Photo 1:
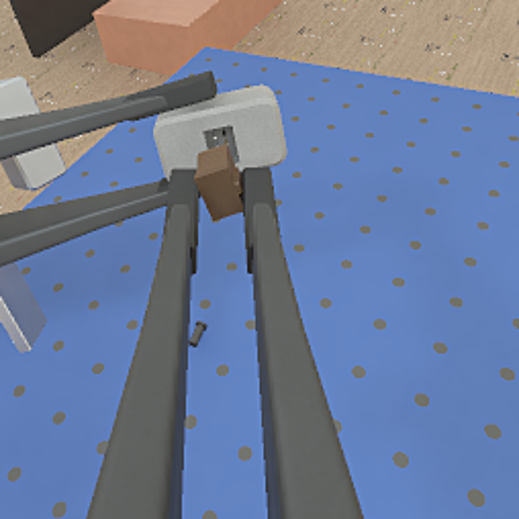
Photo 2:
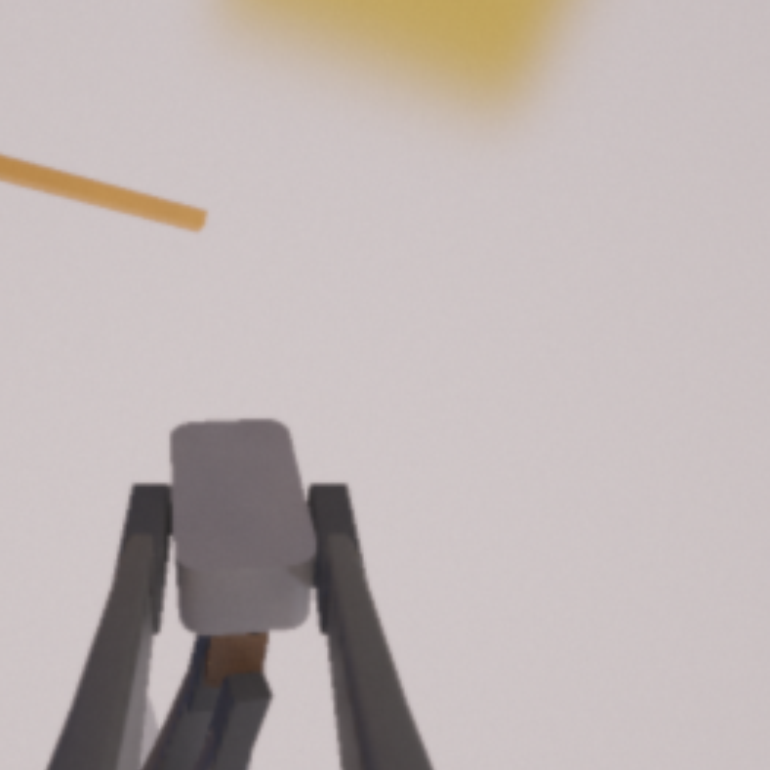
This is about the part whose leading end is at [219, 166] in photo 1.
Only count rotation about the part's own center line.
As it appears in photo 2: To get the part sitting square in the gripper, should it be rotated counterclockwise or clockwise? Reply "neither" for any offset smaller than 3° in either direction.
Counterclockwise
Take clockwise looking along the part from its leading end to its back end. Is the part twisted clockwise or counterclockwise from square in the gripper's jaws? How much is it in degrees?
Clockwise, 20°
